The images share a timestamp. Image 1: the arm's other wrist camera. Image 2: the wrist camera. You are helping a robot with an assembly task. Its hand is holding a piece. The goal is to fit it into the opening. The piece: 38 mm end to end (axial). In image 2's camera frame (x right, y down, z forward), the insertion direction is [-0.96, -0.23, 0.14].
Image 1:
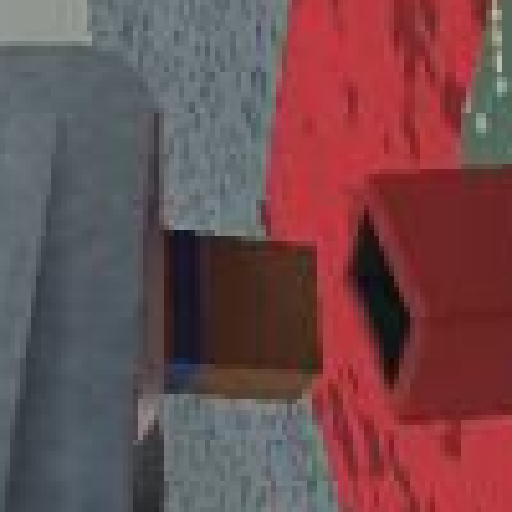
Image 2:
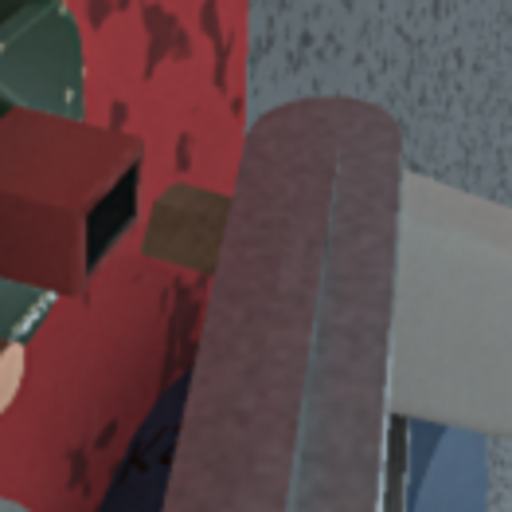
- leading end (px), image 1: [308, 324]
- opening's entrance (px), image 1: [378, 298]
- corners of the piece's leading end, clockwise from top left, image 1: [316, 248], [322, 371], [300, 400], [294, 279]
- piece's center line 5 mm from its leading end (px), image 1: [233, 317]
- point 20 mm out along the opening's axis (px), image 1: [72, 322]
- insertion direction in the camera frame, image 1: [0.96, -0.05, 0.27]
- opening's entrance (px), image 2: [112, 216]
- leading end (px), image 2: [158, 216]
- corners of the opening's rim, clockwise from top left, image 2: [136, 162], [135, 216], [87, 272], [87, 216]
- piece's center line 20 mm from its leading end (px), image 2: [369, 278]
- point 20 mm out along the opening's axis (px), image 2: [318, 270]
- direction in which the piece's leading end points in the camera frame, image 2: [-0.96, -0.28, -0.02]
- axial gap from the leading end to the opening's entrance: 4.6 mm
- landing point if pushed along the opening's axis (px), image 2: [111, 203]
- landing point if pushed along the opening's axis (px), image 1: [375, 319]

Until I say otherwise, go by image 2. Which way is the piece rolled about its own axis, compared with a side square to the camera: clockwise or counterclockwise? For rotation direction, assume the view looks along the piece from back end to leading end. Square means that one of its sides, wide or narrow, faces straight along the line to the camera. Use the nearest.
counterclockwise

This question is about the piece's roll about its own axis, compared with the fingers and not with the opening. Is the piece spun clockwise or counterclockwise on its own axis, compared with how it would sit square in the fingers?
clockwise

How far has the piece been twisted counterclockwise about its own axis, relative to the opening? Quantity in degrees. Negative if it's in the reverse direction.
-20

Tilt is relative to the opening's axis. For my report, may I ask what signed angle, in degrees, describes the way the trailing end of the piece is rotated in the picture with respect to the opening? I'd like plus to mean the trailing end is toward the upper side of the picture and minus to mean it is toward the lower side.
-2°

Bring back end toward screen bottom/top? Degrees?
Toward screen top, 2°

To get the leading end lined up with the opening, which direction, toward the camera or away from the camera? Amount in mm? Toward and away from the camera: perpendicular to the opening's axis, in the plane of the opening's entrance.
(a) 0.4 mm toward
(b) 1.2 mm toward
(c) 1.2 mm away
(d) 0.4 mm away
c

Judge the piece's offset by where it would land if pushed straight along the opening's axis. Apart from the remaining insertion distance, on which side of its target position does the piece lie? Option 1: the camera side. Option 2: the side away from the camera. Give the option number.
1

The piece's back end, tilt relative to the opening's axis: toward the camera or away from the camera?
away

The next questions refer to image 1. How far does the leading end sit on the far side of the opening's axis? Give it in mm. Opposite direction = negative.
+0.9

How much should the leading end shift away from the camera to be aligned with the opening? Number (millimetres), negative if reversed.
-0.9

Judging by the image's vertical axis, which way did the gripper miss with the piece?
Down
